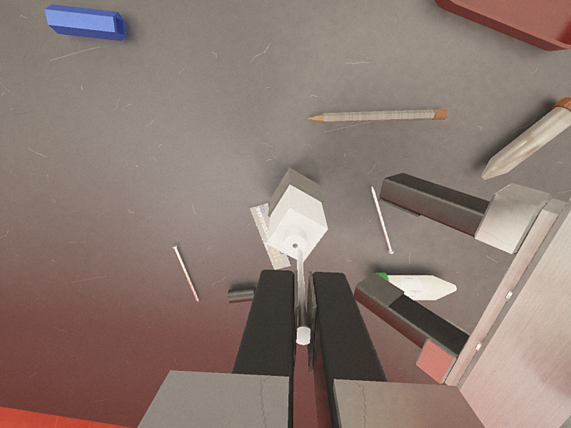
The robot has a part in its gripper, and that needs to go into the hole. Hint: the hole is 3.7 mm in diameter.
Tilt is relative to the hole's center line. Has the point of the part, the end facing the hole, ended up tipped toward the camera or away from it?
Away from it
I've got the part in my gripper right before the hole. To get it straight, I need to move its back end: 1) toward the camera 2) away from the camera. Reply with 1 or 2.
2
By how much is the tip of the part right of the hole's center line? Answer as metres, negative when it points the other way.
0.0026
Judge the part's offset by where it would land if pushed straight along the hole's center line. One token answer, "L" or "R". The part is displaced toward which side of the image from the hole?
R
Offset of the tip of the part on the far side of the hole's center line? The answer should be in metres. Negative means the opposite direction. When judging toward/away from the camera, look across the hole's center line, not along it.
-0.0082
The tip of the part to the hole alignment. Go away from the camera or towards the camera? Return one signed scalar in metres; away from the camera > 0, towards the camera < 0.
0.0082
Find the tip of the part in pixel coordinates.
[299, 249]
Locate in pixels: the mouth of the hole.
[295, 245]
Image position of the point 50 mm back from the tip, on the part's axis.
[301, 289]
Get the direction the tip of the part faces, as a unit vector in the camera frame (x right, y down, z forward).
[0.03, -0.21, 0.98]
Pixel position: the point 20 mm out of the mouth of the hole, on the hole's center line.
[295, 263]
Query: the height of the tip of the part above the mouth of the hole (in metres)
0.0172 m
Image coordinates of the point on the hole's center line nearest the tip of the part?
[295, 260]
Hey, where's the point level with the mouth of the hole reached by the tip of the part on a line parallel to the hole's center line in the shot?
[298, 234]
